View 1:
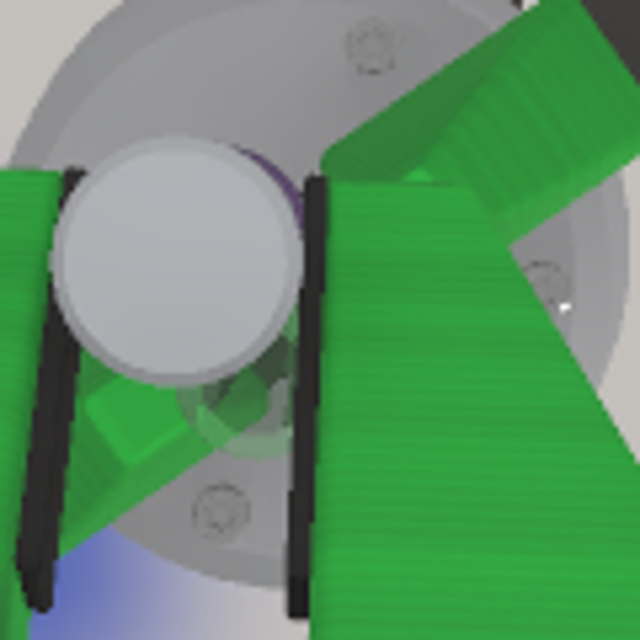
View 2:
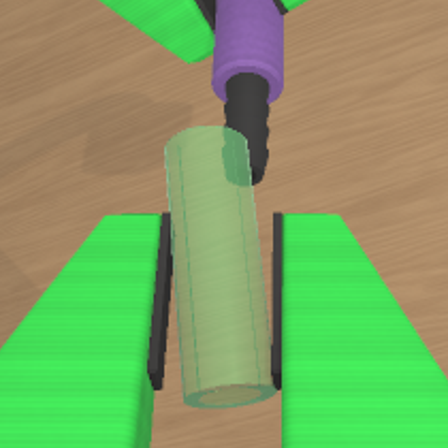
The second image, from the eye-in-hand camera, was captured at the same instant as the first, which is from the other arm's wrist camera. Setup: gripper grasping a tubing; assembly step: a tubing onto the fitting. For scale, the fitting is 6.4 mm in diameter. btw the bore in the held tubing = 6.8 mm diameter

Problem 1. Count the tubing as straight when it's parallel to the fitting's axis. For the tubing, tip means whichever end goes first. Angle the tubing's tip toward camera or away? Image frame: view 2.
away
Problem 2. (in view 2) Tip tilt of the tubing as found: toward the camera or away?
As found, the tip is tilted 8° toward the camera.
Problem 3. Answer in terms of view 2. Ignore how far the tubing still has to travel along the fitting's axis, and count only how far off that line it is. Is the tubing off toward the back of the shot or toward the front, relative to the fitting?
Toward the front
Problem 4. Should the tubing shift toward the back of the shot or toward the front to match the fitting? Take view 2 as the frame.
Toward the back
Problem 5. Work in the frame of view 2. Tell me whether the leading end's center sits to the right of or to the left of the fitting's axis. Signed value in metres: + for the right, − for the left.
-0.005
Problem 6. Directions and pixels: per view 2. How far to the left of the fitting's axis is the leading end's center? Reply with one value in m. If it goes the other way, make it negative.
0.005
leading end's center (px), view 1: [256, 382]
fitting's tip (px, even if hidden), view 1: [234, 230]
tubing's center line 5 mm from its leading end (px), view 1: [261, 359]
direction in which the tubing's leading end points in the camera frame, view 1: [-0.03, 0.20, -0.98]
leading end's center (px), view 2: [205, 145]
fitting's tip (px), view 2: [244, 175]
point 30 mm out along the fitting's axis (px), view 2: [237, 389]
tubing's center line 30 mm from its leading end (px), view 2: [229, 385]
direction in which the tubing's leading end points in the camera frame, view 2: [-0.12, -0.90, 0.42]
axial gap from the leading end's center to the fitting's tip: 0.002 m
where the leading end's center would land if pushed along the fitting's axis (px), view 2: [206, 134]
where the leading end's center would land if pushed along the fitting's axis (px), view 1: [254, 385]
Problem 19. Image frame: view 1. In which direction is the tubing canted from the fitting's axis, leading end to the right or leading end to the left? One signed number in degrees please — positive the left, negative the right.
1
